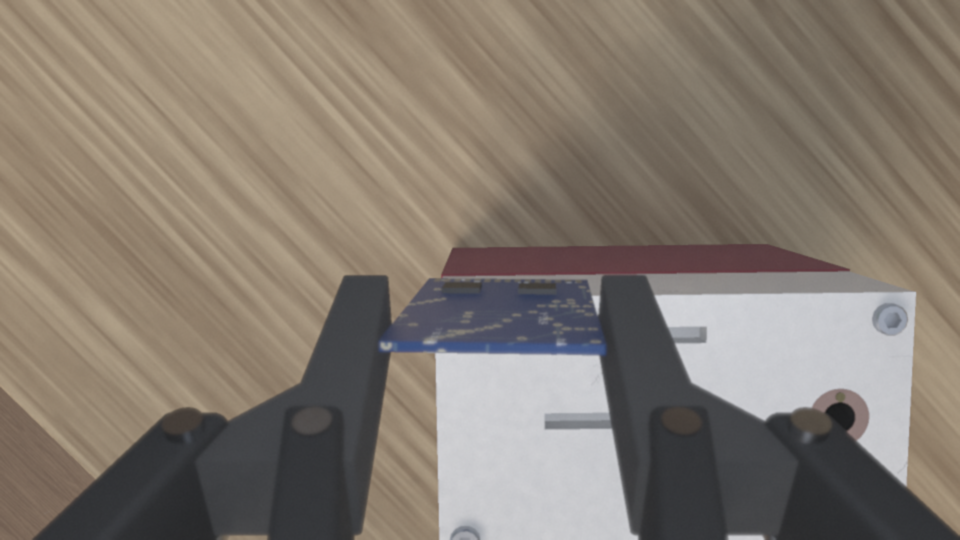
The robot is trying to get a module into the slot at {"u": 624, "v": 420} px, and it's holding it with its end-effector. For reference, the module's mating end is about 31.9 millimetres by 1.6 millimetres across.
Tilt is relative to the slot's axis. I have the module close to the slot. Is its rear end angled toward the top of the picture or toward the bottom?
Bottom
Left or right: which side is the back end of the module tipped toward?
Left
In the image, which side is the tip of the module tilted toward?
Right
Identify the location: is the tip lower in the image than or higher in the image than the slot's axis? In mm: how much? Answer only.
higher, 30 mm
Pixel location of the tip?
(507, 282)
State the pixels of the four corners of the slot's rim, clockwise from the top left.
(544, 413), (705, 411), (705, 427), (544, 429)
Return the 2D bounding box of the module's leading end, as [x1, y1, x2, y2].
[429, 277, 587, 287]
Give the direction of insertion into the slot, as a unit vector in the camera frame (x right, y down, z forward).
[0.00, -0.12, 0.99]
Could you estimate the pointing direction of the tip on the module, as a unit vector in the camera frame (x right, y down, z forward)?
[0.07, -0.15, 0.99]
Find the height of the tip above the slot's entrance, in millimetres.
4 mm
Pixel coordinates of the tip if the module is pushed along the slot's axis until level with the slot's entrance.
(507, 279)
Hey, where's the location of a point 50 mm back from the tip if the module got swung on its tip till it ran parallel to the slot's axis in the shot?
(515, 333)
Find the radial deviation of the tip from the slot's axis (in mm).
39 mm
